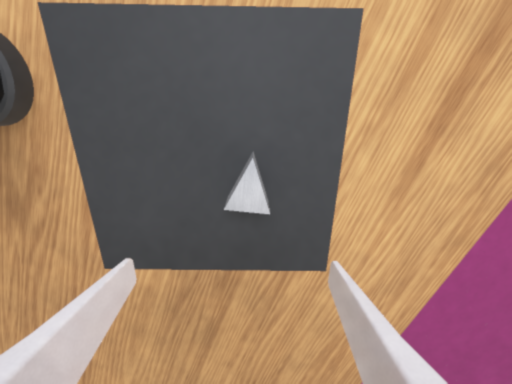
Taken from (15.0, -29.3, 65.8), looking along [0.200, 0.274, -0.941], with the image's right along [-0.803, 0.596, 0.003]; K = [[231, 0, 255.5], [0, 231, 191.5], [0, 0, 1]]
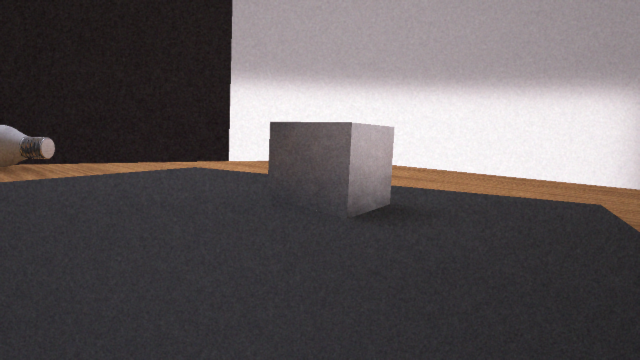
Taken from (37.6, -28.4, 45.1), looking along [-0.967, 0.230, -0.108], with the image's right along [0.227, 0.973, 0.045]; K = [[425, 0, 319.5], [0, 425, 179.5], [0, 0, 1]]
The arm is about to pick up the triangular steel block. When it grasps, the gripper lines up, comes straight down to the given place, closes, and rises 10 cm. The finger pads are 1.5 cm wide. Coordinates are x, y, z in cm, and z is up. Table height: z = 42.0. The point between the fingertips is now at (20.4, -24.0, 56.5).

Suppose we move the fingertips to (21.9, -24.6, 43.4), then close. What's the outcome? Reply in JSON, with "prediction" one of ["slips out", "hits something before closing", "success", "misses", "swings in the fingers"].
{"prediction": "success"}

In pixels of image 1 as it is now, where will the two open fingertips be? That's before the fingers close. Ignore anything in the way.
(182, 189) and (274, 191)
